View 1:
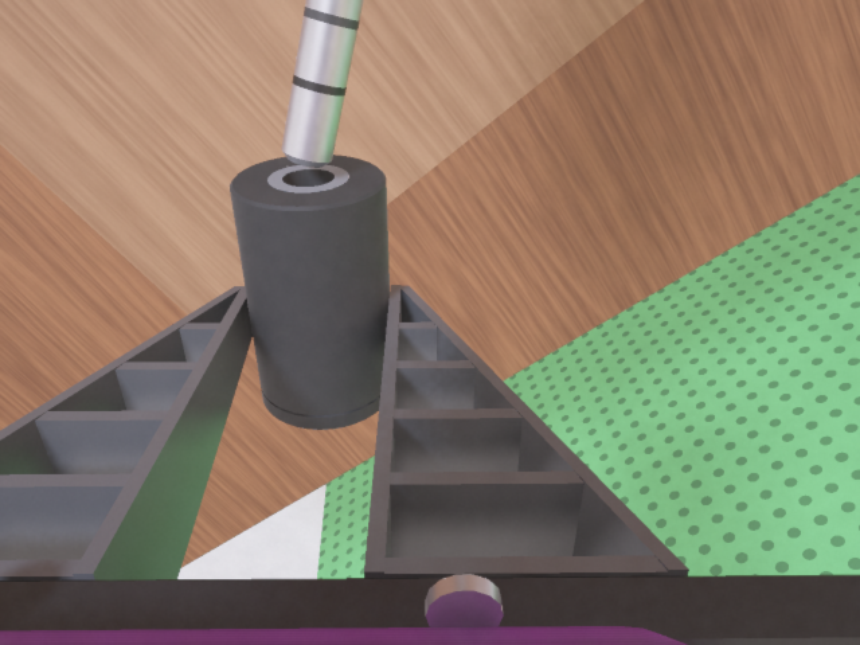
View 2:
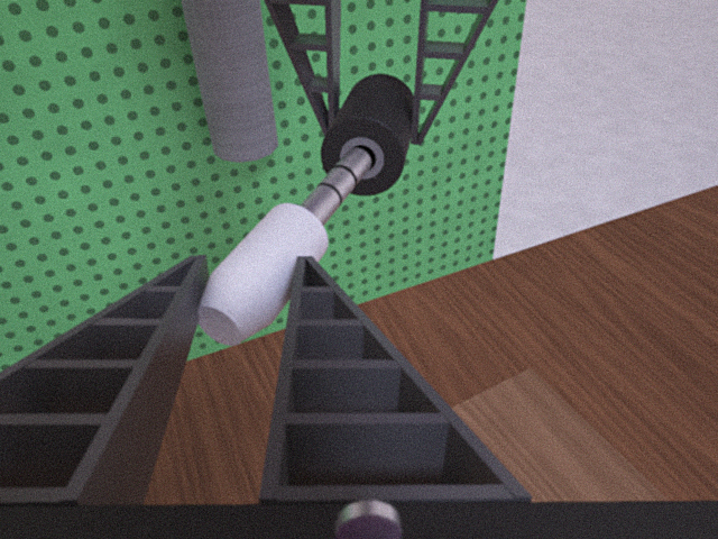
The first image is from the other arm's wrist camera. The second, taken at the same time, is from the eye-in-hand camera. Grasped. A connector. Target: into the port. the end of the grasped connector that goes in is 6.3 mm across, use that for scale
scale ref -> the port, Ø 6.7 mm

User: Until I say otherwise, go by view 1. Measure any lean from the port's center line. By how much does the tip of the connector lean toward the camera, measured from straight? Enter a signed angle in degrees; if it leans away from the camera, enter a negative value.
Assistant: 4°

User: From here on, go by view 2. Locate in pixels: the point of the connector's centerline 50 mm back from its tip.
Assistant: (241, 299)

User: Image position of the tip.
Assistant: (360, 158)

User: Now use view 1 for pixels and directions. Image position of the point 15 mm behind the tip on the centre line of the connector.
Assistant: (328, 36)

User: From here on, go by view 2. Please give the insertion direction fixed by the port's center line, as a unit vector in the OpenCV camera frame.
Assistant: [0.17, -0.56, 0.81]

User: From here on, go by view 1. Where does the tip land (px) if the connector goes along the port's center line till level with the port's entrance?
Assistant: (307, 181)

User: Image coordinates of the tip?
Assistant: (305, 161)

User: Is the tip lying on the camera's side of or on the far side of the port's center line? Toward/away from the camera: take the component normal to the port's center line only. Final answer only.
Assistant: camera's side

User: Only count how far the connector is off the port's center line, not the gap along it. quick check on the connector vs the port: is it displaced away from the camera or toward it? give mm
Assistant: toward the camera, 1.2 mm

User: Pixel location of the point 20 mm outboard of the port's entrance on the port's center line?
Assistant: (292, 8)

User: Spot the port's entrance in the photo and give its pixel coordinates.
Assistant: (308, 177)

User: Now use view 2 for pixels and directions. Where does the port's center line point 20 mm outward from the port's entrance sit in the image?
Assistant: (346, 198)

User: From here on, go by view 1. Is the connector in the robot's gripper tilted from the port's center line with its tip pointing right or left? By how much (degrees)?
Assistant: left, 15 deg

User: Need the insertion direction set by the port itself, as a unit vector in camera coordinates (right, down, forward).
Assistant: [0.00, 0.85, 0.53]

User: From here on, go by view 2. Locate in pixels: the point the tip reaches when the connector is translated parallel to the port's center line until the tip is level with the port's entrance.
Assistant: (362, 153)

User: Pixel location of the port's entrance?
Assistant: (361, 158)

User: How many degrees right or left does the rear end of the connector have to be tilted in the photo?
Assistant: 11° right.
